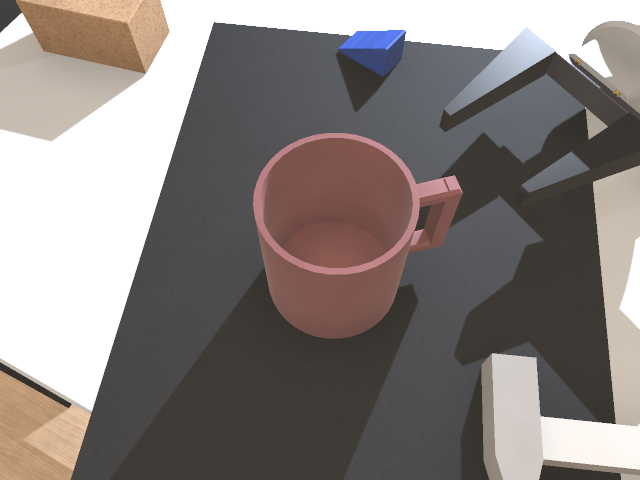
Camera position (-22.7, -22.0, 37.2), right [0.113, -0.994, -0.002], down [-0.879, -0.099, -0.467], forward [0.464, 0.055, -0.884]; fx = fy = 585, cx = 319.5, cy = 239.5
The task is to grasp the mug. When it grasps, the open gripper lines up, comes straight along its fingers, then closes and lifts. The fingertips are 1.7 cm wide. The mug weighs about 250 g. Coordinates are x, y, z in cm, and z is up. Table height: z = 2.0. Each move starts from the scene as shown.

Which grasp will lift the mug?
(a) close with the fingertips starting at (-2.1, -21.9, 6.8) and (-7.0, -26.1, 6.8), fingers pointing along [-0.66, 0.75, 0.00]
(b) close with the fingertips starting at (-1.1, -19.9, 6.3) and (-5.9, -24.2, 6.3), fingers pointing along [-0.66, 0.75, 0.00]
(a)

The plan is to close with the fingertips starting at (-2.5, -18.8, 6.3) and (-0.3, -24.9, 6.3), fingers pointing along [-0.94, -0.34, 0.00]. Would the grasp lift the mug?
No

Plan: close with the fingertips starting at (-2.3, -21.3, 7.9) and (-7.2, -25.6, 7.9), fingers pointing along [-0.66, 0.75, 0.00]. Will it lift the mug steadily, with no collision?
Yes.

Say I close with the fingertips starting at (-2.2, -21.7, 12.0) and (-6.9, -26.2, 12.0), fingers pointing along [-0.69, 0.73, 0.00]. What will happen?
It slips out as the fingers close.

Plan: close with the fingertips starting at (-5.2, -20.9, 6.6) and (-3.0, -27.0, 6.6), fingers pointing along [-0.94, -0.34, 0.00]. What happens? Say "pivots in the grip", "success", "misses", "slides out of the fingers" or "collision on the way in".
collision on the way in

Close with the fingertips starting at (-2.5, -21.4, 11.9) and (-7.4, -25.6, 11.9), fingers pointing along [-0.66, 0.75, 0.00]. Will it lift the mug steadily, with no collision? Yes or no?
No

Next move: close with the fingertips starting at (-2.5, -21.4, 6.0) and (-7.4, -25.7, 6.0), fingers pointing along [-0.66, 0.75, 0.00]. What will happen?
It's held firmly, and lifts cleanly.

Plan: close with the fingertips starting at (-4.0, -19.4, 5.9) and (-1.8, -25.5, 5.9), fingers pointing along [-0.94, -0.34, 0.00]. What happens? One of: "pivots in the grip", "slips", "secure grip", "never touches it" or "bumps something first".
bumps something first
